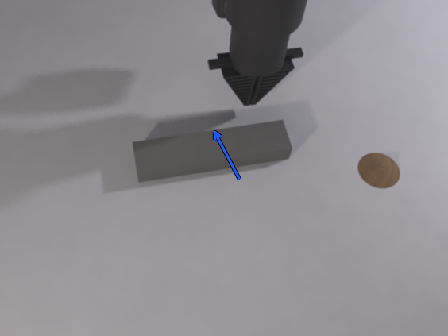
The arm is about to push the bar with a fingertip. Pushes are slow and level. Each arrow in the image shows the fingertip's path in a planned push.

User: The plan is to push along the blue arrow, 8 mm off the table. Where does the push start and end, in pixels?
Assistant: From (239, 178) to (214, 132)

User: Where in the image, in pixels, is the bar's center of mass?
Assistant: (211, 150)

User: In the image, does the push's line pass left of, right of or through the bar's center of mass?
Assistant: Right of it

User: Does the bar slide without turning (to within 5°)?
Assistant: No
